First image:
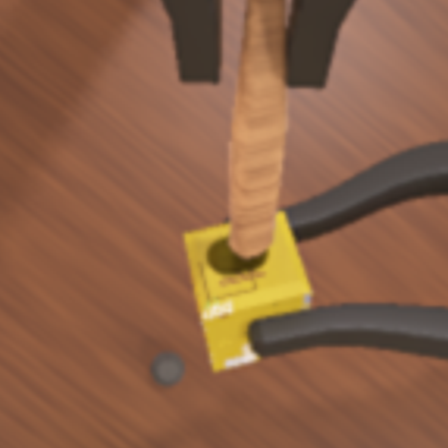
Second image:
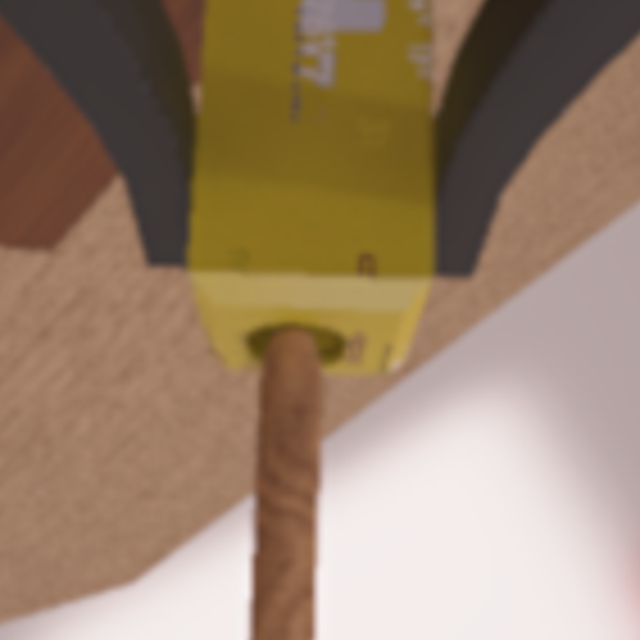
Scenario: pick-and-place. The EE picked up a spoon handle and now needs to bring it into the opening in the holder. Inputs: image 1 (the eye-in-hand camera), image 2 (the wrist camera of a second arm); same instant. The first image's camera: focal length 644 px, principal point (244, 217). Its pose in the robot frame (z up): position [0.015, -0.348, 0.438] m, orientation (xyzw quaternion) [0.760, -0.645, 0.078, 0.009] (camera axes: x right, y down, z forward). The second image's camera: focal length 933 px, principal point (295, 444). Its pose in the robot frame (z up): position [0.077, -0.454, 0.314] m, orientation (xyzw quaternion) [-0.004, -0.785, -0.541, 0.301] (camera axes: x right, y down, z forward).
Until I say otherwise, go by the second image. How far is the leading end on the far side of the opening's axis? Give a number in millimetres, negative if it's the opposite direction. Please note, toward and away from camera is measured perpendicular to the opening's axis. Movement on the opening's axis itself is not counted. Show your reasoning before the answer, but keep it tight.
The second image: leading end at (294, 341), opening at (295, 347)
The first image: leading end at (251, 248), opening at (237, 253)
Let g be the gap along the axis, d the offset away from the second image's camera, and s the offset to the right in the second image
s ≈ -0.2 mm
In the second image it looks -0.7 mm out along the axis: 0.94 g + 0.33 d = -0.7
In the first image it looks 3.5 mm across the axis (right is positive): -0.99 d + 0.17 s = 3.5
Solving: g = 0.5 mm, d = -3.6 mm
Final answer: -3.6
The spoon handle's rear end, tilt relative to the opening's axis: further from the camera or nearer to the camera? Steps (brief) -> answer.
If it were straight, the spoon handle would be seen about 70° from end-on
It's seen about 67° from end-on
Its rear end leans 70 - 67 = 3° nearer to the camera, so its leading end points further from the camera
Final answer: nearer
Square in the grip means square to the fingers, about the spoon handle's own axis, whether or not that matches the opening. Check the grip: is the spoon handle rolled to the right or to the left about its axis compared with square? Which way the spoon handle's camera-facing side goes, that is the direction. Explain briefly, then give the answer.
Across its leading end, its midline runs from (276, 341) to (312, 341)
Square in the fingers, that would run from (276, 338) to (311, 343)
So it's rolled about 22° to the left
Final answer: left
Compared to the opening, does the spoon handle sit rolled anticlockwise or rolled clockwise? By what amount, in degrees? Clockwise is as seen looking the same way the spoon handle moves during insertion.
6 degrees anticlockwise
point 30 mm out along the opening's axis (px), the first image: (232, 178)
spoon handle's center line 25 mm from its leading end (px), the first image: (255, 186)
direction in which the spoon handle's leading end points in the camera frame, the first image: [-0.02, 0.58, 0.82]
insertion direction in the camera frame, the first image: [0.03, 0.56, 0.82]
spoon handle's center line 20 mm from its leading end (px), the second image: (287, 515)
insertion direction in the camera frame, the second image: [0.04, -0.97, 0.23]
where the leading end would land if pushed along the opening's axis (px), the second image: (294, 336)
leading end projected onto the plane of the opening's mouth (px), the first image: (251, 249)
